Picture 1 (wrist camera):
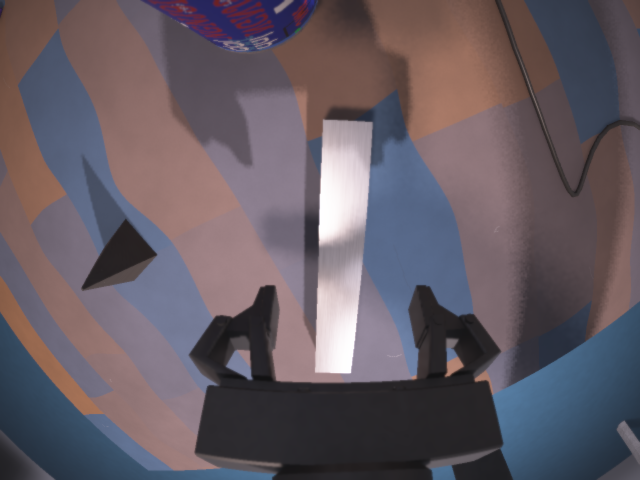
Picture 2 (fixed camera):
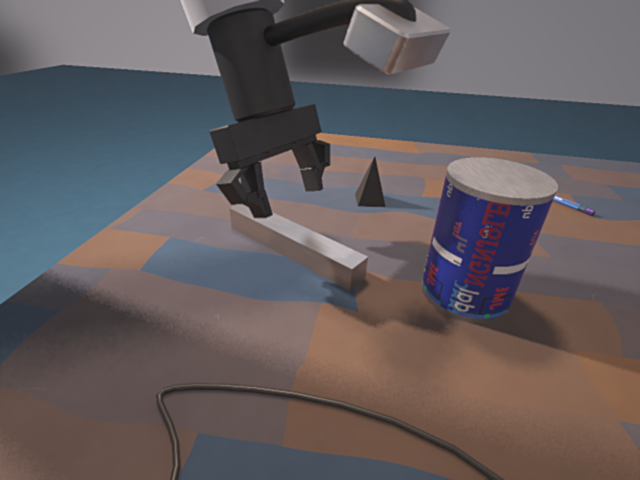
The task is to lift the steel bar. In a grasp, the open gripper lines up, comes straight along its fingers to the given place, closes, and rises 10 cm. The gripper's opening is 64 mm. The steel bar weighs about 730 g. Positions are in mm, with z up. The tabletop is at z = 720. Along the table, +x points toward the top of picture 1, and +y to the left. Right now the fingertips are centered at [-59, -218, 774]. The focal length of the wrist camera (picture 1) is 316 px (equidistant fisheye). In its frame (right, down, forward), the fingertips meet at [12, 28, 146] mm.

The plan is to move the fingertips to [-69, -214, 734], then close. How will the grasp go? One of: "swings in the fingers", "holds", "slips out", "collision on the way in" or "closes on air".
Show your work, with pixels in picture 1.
Open fingertips: [282, 275] and [388, 276]
Their height above the table: 14 mm
Way in: clear.
The fingers overlap it by 14 mm from their tips.
Width at the pads: 24 mm
Once gripped, the pads press on it head-on.
Weight: about 730 g
Center of mass: [339, 260]
The pads can hold that.
Answer: holds

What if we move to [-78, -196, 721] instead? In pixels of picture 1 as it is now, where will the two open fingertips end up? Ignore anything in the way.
[257, 278] and [355, 279]

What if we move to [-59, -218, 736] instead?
[286, 263] and [396, 263]

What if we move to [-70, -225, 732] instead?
[301, 276] and [405, 276]

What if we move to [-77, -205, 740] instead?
[266, 293] and [373, 293]
